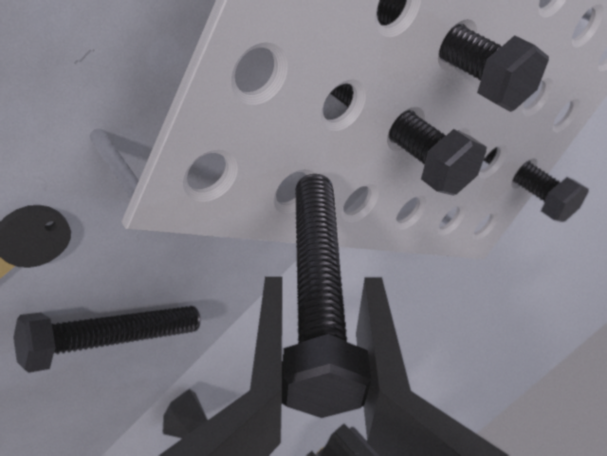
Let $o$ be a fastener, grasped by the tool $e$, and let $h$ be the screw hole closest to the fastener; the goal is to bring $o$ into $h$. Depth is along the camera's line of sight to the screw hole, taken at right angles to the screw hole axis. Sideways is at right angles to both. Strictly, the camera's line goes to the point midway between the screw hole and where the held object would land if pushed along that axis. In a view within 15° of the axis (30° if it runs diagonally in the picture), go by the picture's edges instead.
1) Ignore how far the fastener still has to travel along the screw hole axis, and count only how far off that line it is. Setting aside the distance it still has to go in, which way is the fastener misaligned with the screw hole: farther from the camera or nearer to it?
Nearer
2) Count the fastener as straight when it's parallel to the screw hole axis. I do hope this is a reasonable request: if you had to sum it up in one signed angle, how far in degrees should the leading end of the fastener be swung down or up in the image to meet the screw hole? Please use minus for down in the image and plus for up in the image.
-26°
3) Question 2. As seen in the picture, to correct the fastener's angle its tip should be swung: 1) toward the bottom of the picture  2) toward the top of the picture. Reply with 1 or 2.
1
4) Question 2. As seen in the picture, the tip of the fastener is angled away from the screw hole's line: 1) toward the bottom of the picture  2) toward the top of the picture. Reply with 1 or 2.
2
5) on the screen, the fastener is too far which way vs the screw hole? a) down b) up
b
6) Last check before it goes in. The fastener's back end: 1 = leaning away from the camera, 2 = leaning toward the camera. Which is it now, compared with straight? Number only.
2
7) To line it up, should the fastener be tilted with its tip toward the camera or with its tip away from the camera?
Tilt it 21° with its tip toward the camera.
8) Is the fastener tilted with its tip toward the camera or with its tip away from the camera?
It's tilted 21° with its tip away from the camera.
